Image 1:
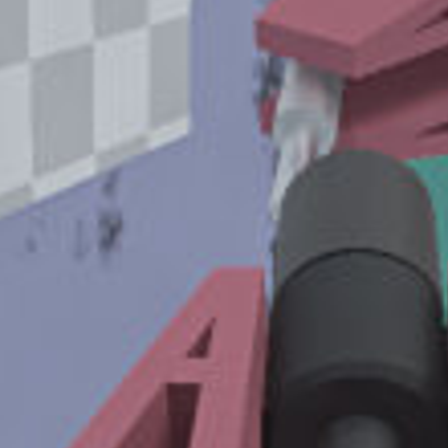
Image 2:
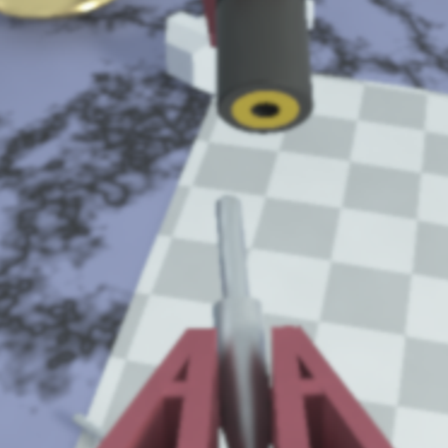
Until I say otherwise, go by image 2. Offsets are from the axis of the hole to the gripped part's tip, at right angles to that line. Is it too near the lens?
No

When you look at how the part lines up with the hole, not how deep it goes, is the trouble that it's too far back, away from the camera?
Yes

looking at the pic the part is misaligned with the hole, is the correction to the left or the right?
to the right

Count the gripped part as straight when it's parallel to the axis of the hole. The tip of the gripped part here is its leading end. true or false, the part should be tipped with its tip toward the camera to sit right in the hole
true

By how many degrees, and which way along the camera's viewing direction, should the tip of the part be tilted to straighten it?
4° toward the camera

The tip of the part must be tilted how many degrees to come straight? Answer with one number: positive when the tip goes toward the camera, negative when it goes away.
+4°

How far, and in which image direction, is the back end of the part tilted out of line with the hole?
4° to the right

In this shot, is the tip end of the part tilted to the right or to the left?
It's tilted to the left.

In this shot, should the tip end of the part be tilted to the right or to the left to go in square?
It should be tilted to the right.
